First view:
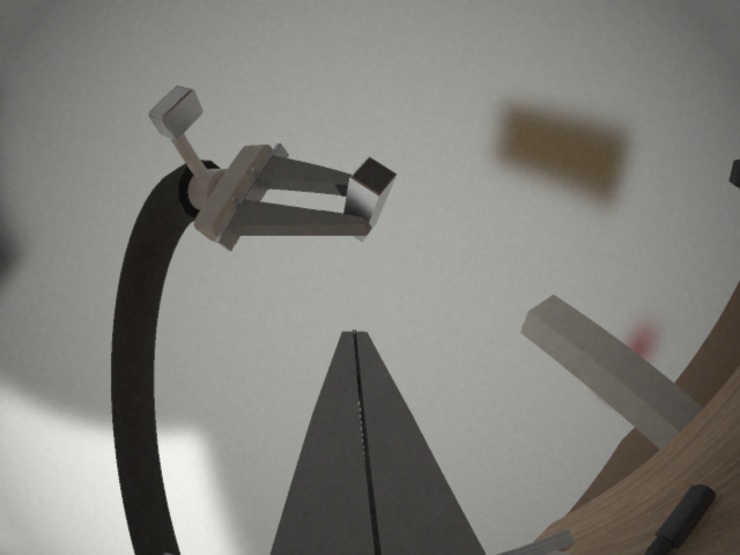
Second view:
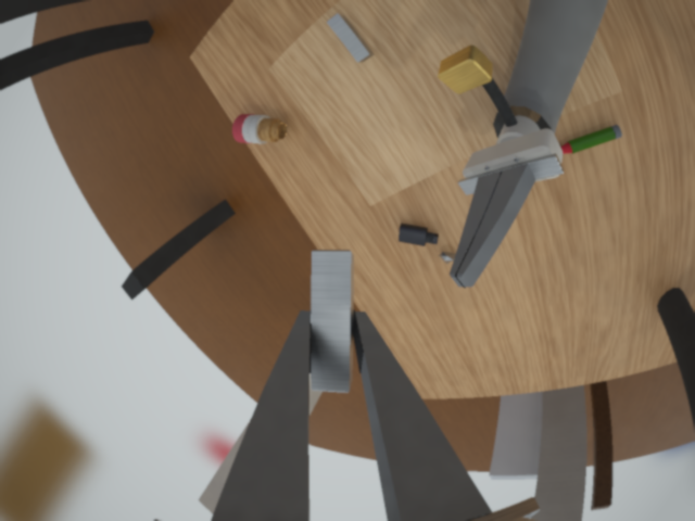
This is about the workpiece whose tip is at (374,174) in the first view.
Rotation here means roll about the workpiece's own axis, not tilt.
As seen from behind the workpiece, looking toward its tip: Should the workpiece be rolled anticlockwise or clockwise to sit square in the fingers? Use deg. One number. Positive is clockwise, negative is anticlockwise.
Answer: 12.0

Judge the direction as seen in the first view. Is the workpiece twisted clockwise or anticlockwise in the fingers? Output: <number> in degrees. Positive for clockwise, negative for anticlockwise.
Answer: 12.0

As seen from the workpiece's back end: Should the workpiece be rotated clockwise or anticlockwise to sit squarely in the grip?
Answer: Clockwise

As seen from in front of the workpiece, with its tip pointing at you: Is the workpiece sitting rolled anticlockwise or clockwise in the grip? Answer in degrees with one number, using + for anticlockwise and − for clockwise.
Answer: -12.0
